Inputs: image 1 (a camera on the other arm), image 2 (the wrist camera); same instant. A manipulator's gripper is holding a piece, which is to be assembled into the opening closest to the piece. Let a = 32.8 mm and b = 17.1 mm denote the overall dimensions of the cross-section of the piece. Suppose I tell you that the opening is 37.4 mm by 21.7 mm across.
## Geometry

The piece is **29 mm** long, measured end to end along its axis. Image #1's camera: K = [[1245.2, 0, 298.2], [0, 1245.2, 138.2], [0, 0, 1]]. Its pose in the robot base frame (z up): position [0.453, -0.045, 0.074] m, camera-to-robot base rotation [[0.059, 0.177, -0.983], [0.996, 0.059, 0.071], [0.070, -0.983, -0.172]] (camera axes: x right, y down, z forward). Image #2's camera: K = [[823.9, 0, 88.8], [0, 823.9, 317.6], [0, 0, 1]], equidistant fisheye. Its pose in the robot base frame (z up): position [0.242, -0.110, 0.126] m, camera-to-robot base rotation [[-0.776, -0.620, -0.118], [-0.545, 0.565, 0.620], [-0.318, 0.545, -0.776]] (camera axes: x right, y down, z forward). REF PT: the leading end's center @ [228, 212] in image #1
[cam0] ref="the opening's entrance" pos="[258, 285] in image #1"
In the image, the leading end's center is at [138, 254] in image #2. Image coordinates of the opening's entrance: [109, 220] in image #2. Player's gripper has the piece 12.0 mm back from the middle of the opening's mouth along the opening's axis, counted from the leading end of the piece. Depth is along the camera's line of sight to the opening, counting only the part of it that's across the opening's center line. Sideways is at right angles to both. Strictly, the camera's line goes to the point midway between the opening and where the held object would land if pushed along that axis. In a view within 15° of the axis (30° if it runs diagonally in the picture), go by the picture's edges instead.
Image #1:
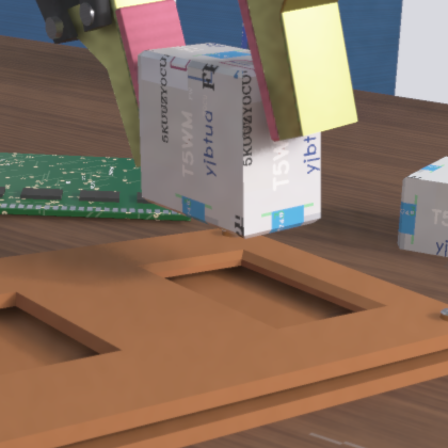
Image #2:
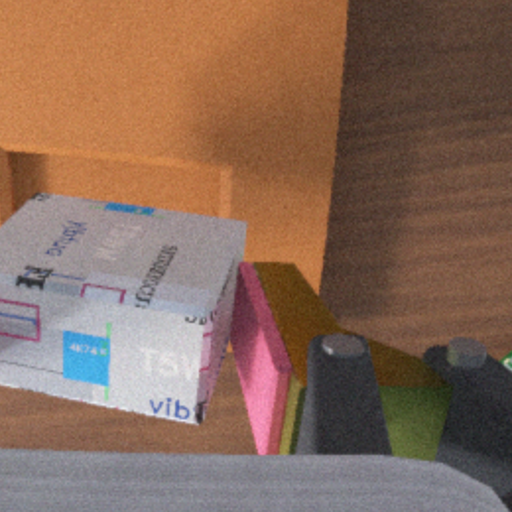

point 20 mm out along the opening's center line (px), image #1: [265, 178]
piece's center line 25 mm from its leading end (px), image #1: [226, 79]
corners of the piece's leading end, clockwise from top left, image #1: [148, 201], [213, 188], [312, 222], [245, 238]
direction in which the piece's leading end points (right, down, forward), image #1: [0.00, 0.98, 0.22]
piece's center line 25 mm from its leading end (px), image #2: [89, 333]
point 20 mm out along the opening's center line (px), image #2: [69, 280]
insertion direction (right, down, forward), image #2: [0.32, -0.54, 0.78]
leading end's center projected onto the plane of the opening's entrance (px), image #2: [157, 220]
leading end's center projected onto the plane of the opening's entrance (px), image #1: [224, 274]

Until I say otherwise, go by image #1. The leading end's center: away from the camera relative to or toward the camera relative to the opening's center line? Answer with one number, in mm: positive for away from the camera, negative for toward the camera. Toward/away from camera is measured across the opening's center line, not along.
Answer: 5.8

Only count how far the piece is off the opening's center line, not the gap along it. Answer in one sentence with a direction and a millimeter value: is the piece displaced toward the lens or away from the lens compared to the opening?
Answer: It is displaced 5.8 mm away from the lens.

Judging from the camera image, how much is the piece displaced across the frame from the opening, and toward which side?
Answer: 6.4 mm toward the left

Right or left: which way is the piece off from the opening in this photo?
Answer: It's off to the left.

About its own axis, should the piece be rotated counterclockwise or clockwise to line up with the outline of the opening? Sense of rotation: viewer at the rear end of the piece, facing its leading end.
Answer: counterclockwise

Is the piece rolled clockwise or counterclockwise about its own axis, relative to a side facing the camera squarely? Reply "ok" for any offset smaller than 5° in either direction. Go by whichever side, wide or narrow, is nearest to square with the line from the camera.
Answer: counterclockwise

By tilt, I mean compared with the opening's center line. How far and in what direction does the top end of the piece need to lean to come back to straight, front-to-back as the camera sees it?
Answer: 2.5° away from the camera
